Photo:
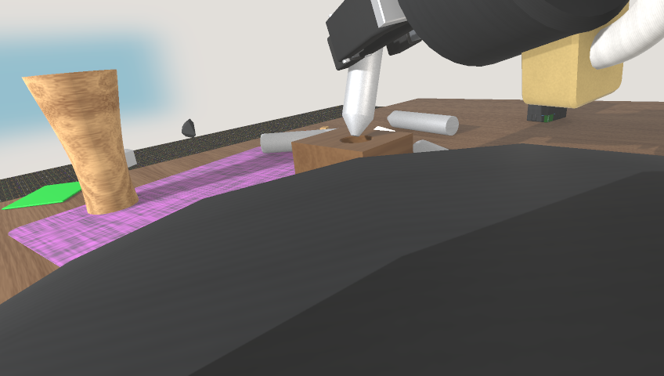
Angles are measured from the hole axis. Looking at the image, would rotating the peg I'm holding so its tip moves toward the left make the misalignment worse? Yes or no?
Yes
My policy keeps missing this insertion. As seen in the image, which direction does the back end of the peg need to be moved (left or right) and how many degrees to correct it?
Left, 12 degrees
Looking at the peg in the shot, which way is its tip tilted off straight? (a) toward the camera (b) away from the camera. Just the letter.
a
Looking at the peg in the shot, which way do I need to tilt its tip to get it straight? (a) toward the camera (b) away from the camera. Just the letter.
b
